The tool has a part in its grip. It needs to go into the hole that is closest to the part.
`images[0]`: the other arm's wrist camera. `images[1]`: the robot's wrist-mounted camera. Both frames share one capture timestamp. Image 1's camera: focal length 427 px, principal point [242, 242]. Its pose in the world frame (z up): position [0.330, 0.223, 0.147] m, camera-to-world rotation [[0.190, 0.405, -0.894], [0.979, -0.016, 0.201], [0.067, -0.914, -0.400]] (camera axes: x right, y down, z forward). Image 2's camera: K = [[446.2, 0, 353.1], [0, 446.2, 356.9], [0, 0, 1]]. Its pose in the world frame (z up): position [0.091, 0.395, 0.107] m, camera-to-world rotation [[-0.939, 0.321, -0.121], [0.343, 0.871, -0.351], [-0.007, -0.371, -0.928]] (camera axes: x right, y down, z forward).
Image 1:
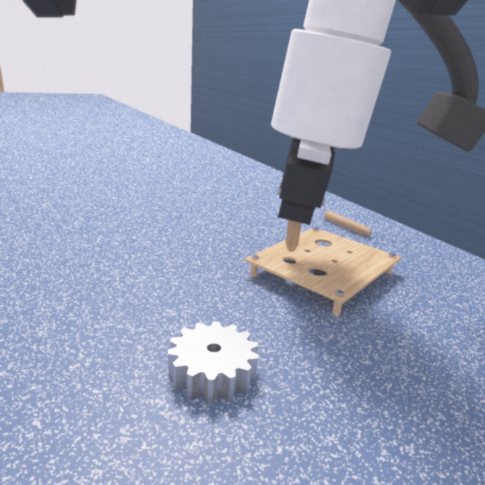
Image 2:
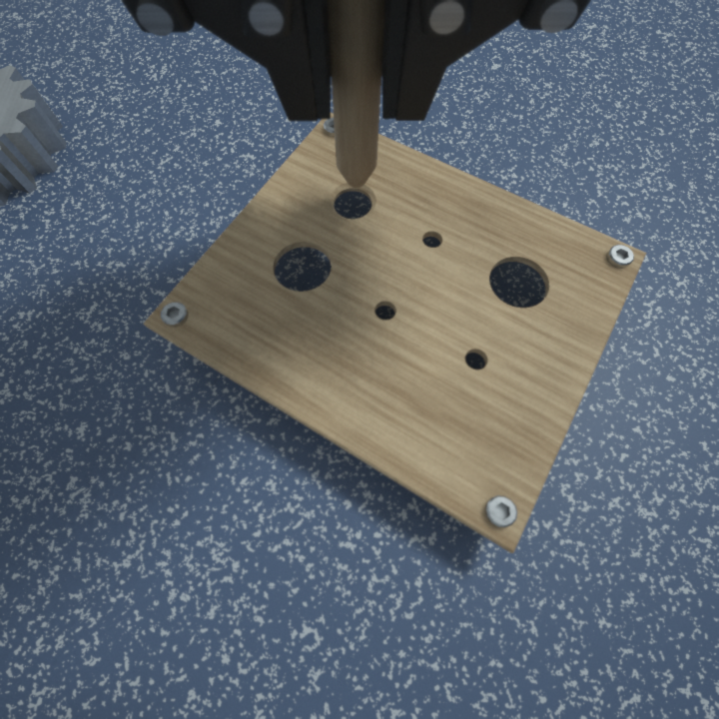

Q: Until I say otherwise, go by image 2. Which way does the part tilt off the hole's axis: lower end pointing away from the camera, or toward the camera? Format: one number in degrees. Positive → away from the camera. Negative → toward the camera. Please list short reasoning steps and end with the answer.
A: If it were straight, the part would be seen about 43° from end-on
It's seen about 43° from end-on
Its back end leans 43 - 43 = 0°
Final answer: 0
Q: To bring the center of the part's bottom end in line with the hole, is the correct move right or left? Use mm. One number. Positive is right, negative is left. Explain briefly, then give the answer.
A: Lower end at [356, 180], hole at [352, 200]
Gap along the axis ≈ 6.9 mm
Pushed straight in, it lands at [356, 200]
Its miss has a component of 3.9 px right
Scale that way ≈ 3.83 px/mm
Offset = 3.9 / 3.83 = 1.0 mm
Final answer: -1.0
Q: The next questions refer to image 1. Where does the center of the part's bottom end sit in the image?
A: [291, 250]
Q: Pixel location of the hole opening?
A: [290, 259]
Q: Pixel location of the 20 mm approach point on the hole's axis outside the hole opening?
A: [293, 234]
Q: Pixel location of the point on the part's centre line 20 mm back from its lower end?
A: [294, 224]
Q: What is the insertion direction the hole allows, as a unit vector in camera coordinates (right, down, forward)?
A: [-0.07, 0.91, 0.40]
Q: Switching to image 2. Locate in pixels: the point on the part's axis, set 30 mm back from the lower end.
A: [356, 60]
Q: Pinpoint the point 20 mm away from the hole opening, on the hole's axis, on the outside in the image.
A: [351, 136]
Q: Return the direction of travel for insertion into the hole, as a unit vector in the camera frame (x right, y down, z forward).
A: [0.01, 0.37, 0.93]
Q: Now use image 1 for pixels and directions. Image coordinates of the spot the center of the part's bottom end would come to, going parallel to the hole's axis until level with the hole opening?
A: [290, 259]
